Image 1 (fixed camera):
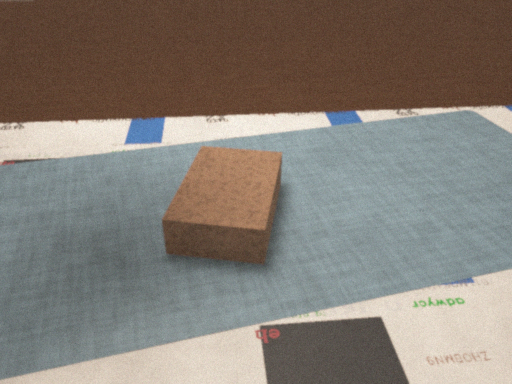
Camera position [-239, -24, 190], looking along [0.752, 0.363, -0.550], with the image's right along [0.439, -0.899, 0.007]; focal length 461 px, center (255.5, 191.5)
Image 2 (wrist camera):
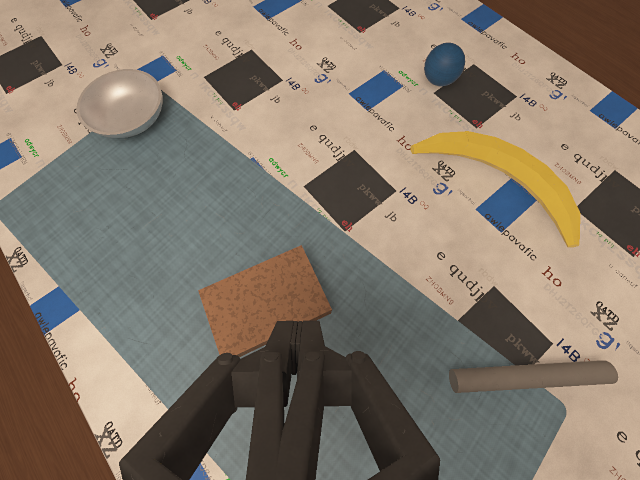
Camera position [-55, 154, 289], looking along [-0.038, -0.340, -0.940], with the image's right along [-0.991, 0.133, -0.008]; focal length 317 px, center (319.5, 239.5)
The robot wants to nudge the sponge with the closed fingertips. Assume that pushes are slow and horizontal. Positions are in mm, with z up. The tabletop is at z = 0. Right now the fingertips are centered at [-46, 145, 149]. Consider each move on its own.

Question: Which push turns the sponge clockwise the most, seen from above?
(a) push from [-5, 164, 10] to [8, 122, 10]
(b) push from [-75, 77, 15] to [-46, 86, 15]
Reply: (a)

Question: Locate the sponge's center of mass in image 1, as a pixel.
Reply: [229, 198]

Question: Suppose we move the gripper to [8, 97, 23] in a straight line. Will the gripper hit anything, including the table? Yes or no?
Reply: Yes

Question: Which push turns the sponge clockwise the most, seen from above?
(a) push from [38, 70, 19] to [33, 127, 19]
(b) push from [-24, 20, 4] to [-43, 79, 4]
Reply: (b)

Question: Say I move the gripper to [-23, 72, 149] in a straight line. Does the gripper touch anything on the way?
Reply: No

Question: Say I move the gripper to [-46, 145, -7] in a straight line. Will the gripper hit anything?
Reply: Yes

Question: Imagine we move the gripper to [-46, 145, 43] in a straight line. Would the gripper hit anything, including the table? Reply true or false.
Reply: false
